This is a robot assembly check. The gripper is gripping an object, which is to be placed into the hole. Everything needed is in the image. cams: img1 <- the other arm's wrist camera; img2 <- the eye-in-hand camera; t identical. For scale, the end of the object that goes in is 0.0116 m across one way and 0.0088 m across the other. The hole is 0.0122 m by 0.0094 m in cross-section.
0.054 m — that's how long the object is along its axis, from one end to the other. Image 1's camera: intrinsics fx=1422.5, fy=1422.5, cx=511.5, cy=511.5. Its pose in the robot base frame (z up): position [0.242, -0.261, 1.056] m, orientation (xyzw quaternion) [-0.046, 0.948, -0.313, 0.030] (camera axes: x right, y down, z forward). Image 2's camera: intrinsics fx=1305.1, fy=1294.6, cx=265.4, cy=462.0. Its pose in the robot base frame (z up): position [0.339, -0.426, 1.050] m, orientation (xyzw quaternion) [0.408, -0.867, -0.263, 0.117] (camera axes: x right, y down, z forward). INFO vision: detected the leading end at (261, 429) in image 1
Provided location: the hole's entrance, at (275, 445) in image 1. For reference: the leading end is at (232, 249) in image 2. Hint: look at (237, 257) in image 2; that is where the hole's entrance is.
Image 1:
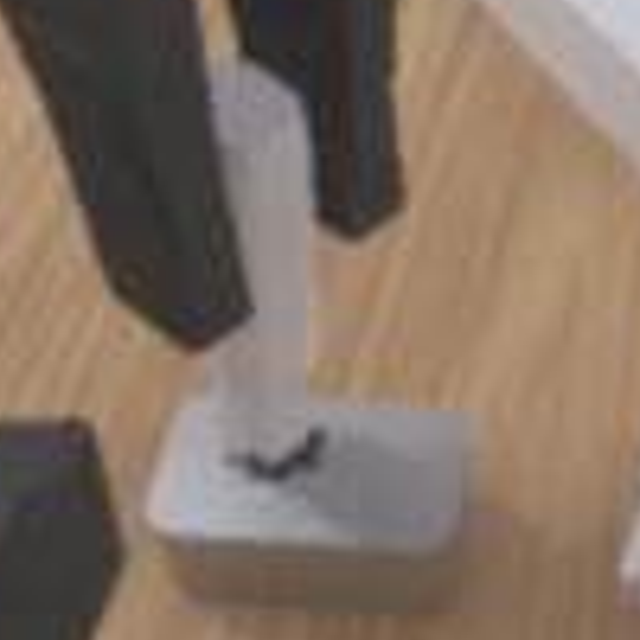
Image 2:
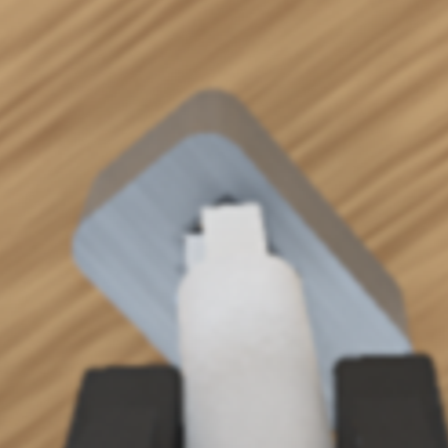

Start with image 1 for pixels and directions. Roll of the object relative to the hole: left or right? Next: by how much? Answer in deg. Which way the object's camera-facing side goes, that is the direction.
37° left
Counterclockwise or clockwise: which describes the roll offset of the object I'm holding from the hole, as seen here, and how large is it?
Clockwise, 37°.
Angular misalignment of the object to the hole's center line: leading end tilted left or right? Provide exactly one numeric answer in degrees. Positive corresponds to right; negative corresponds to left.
-6
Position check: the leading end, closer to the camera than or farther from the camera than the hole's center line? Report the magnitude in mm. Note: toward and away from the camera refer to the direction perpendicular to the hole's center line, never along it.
2 mm farther
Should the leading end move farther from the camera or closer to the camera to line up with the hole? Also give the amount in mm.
2 mm closer
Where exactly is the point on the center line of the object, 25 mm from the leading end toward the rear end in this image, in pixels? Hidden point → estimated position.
(249, 296)
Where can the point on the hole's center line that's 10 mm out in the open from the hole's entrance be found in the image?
(263, 397)
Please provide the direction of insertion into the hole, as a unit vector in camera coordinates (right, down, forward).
[0.03, 0.60, 0.80]
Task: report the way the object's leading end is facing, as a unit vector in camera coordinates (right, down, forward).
[-0.08, 0.61, 0.79]
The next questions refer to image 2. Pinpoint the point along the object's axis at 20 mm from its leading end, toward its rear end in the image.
(244, 338)
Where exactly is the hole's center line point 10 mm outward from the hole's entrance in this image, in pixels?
(234, 294)
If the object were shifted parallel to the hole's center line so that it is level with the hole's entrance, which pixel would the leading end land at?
(233, 242)
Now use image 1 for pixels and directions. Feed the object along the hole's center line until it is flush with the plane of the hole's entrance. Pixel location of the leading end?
(263, 439)
